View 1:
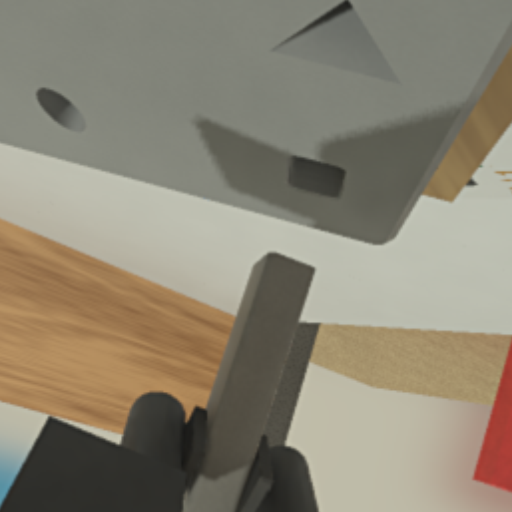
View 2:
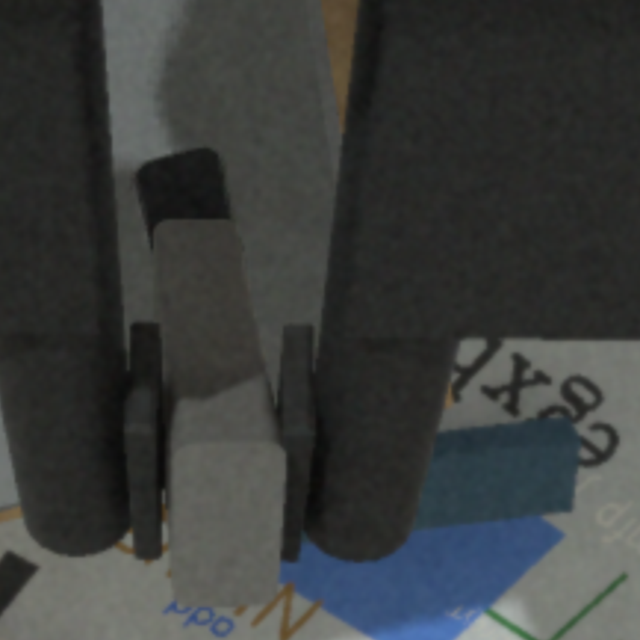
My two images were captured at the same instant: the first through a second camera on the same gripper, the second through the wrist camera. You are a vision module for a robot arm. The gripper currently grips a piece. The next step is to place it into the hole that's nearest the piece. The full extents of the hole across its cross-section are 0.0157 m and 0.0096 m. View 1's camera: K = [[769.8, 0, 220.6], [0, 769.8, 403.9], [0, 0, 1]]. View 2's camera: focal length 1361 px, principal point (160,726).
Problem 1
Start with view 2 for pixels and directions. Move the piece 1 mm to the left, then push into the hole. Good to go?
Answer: Not yet. That move goes the wrong way. Roll the piece 14.0° anticlockwise, as seen from its tail end. Shift the piece 1 mm to the right. Then guide it straight in.
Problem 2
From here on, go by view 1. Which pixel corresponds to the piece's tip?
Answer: (283,267)
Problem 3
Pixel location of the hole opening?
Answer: (315,179)
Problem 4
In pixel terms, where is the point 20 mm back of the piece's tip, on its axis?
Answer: (246,378)
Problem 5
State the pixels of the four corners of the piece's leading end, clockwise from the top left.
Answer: (251,266), (270,250), (318,268), (294,283)
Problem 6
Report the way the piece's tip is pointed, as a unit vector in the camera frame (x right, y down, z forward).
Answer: [0.31, -0.95, 0.07]
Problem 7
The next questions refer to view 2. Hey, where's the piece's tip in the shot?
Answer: (195,291)
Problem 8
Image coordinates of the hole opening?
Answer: (190,227)
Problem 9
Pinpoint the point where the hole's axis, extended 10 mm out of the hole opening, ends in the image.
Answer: (198,263)
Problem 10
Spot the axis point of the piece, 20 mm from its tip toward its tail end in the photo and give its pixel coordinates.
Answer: (207,381)
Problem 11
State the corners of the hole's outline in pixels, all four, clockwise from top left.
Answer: (130,168), (217,144), (246,281), (165,304)
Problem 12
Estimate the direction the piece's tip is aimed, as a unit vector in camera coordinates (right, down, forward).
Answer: [-0.04, -0.65, 0.76]
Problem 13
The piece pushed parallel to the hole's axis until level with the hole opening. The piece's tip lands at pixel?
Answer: (181,229)
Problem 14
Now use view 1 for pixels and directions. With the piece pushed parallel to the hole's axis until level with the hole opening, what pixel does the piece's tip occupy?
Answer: (309,177)
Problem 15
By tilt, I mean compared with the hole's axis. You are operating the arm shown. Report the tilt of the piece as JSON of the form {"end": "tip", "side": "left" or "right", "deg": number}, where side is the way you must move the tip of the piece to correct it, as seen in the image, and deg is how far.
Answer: {"end": "tip", "side": "left", "deg": 1.8}
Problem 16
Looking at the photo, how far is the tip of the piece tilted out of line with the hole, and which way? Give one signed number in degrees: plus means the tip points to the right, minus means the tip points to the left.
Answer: 1.8°
